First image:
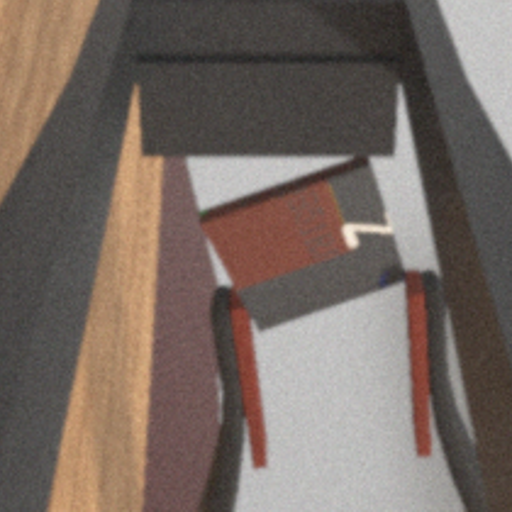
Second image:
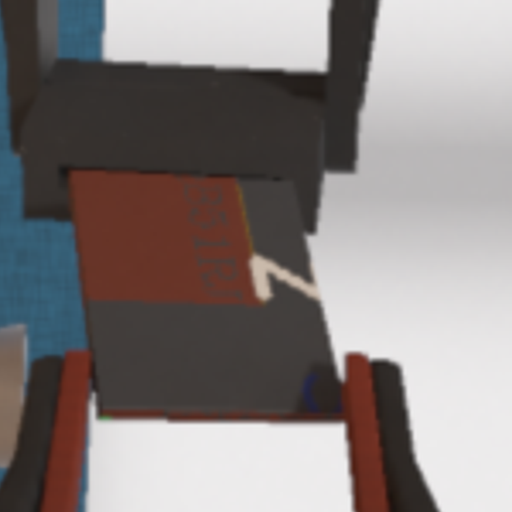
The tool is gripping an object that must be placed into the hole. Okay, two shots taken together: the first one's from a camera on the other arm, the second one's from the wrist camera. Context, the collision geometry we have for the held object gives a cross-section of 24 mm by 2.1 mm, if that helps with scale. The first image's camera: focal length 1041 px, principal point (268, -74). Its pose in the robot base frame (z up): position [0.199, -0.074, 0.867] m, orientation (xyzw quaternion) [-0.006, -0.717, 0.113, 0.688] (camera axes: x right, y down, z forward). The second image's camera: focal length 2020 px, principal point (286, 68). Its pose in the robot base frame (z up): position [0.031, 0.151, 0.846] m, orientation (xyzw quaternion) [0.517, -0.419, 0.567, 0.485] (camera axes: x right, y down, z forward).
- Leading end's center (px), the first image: (284, 187)
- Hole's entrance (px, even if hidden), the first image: (268, 132)
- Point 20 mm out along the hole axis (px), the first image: (268, 252)
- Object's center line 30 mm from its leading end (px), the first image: (329, 294)
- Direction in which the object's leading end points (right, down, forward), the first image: [-0.24, -0.71, -0.66]
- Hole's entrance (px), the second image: (169, 183)
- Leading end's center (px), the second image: (181, 181)
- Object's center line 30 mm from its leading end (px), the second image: (221, 401)
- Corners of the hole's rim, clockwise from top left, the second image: (57, 165), (281, 177), (281, 200), (57, 188)
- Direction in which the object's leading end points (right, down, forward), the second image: [-0.17, -0.65, 0.74]
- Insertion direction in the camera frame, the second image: [0.07, -0.36, 0.93]
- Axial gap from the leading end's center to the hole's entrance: 6 mm
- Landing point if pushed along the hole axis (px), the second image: (188, 156)
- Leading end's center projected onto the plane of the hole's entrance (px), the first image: (284, 147)
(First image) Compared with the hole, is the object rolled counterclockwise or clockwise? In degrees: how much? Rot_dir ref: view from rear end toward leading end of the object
Clockwise, 11 deg
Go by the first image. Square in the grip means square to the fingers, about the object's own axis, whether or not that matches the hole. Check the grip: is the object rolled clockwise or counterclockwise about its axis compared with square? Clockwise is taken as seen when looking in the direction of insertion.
Clockwise
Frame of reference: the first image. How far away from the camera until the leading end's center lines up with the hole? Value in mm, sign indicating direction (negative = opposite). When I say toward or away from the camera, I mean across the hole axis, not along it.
3
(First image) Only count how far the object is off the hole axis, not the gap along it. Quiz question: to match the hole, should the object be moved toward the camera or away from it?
Away from it
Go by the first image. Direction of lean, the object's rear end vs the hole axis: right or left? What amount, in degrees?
Right, 14 deg
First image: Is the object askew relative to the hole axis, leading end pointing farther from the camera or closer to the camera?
Closer
